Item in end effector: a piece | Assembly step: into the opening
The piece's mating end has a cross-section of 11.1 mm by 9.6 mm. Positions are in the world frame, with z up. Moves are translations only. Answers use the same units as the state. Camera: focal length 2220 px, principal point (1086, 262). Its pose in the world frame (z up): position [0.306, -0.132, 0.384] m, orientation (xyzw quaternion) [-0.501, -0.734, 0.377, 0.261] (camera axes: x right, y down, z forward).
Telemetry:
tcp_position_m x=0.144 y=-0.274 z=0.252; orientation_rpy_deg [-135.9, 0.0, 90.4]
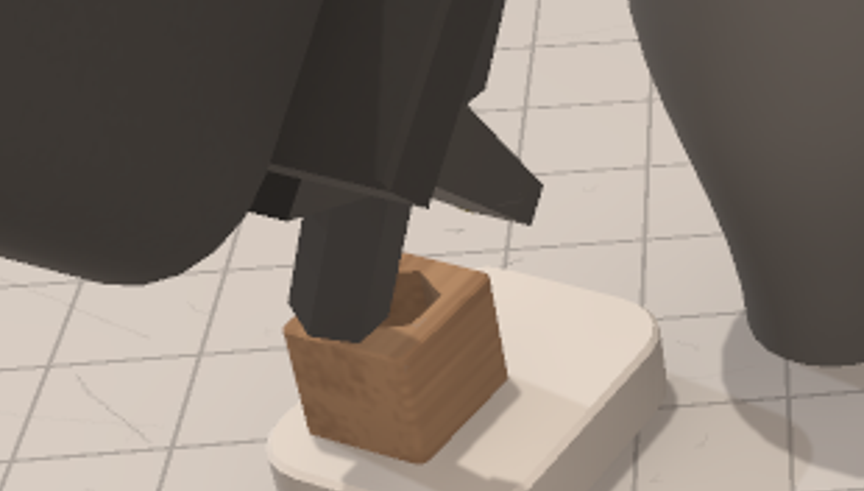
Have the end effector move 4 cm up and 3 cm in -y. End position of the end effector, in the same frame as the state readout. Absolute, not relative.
x=0.144 y=-0.304 z=0.292
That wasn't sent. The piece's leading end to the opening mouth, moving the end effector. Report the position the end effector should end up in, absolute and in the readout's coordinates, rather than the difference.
x=0.135 y=-0.275 z=0.248
